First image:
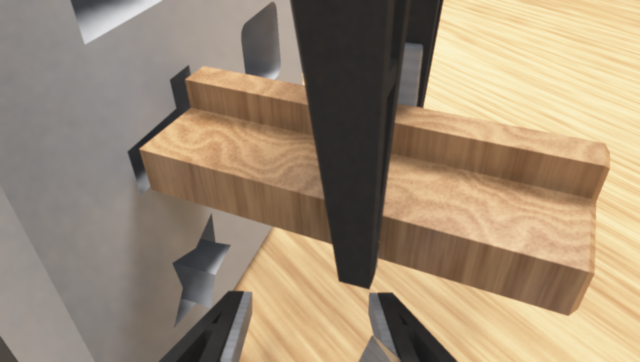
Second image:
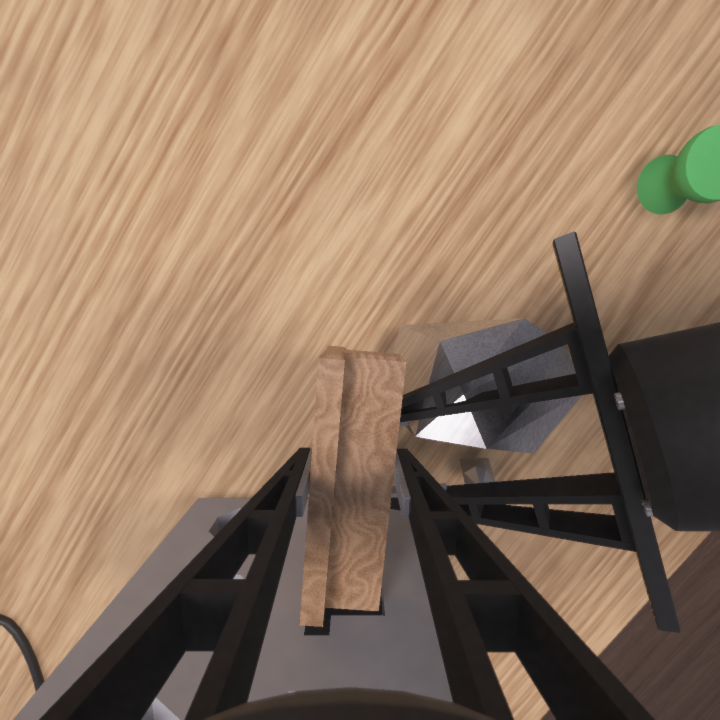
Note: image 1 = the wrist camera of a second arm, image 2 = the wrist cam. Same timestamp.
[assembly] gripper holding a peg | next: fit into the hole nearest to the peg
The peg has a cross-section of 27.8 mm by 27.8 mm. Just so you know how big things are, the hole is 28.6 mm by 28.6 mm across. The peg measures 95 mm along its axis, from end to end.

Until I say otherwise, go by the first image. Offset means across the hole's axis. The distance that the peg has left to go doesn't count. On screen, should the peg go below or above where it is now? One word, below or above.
below

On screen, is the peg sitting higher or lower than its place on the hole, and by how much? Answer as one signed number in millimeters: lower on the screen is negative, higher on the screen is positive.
+1.1 mm

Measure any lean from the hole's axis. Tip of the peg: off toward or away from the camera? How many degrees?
Away, 3.3°

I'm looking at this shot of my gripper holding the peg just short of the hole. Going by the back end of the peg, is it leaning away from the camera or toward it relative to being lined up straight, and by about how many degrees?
Toward the camera, 3.3°

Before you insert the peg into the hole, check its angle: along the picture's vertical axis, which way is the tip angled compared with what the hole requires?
Up

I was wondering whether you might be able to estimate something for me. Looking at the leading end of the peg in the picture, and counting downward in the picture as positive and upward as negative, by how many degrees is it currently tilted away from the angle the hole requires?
-2.7°

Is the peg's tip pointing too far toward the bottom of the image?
No

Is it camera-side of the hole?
No.
